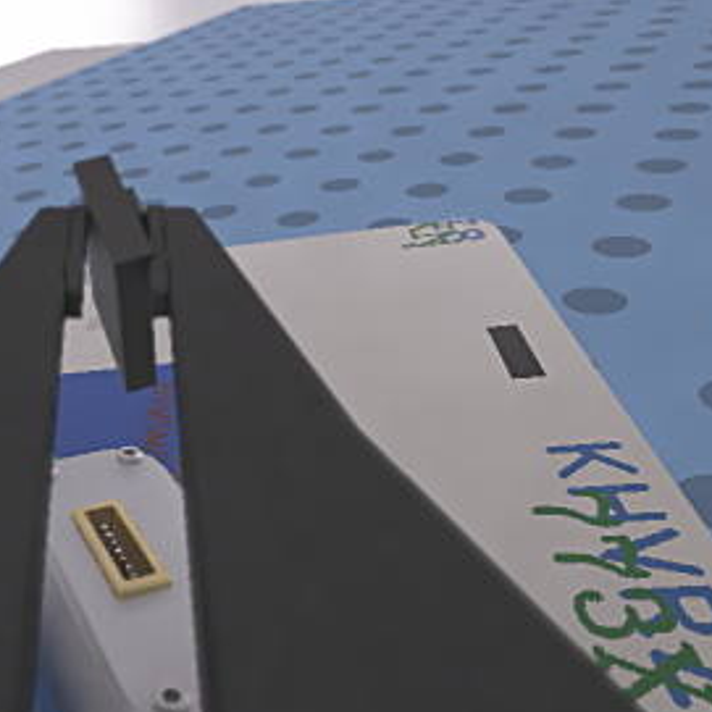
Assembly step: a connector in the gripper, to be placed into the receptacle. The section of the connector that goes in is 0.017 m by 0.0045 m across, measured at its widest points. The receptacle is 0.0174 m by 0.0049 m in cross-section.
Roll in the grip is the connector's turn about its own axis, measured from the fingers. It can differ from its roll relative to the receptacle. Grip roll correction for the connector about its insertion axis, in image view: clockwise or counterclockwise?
clockwise

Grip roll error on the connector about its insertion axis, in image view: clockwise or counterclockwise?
counterclockwise

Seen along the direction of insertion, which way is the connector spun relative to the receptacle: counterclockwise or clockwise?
It's spun clockwise.

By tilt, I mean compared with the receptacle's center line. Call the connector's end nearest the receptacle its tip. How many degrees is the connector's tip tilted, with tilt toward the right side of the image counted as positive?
4°

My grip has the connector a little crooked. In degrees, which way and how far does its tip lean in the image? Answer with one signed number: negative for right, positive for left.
-4°

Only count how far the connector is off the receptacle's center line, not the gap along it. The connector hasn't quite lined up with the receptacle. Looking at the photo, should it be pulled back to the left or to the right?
It should be pulled back to the left.

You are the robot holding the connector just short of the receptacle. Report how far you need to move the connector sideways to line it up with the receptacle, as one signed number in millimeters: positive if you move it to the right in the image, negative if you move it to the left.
-0.7 mm

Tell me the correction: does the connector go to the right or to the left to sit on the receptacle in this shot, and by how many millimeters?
To the left, 0.7 millimeters

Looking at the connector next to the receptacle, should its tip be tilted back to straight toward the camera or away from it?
Its tip should be tilted back toward the camera.

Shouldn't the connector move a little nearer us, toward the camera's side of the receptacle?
No
